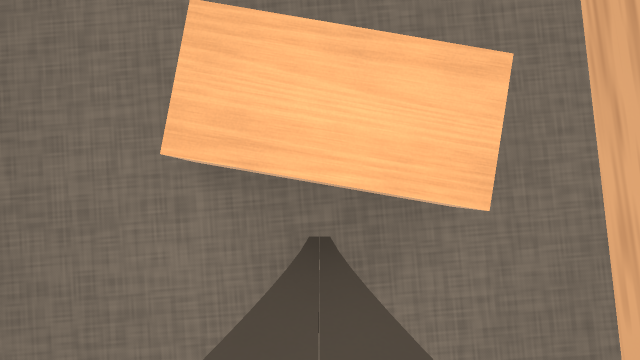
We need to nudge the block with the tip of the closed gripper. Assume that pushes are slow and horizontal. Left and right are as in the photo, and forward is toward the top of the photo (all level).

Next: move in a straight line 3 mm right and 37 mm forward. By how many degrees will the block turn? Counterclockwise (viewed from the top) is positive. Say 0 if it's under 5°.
0

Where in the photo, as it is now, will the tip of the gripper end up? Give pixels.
[329, 146]
